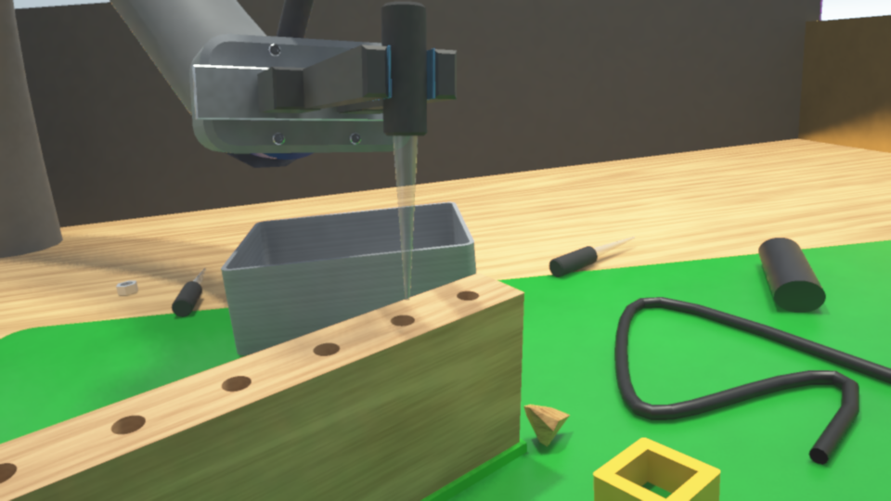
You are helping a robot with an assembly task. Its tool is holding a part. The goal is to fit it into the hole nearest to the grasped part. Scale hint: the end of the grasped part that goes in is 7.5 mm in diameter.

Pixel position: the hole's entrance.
(402, 320)
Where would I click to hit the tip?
(407, 299)
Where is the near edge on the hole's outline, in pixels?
(402, 326)
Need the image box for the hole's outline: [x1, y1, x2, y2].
[390, 314, 415, 326]
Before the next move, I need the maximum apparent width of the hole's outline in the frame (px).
25 px
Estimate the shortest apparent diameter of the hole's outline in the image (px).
11 px
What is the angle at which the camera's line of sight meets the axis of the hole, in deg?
63 deg
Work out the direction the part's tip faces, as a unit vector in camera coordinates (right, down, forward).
[0.00, 0.99, 0.16]
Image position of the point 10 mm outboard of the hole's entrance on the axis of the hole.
(401, 292)
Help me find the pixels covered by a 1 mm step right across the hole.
3.1
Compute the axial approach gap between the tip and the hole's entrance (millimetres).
9.7 mm
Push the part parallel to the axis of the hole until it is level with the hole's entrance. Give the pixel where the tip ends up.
(408, 327)
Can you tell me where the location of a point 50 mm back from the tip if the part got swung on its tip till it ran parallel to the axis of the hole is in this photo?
(401, 140)
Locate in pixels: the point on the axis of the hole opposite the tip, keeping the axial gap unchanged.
(401, 293)
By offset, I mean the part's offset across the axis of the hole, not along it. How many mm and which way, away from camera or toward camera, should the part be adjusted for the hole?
4.8 mm away from the camera.
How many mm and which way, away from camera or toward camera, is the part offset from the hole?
4.8 mm toward the camera.
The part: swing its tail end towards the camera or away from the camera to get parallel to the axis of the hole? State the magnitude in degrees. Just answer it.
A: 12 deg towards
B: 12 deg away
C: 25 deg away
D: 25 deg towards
A
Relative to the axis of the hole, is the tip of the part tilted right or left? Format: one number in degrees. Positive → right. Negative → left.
-1
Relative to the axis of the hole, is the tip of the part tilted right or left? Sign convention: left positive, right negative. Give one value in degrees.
1
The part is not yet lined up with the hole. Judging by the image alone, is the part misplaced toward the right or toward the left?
Toward the right
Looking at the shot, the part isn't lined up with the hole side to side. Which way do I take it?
Left
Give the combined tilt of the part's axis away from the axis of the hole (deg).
12 deg
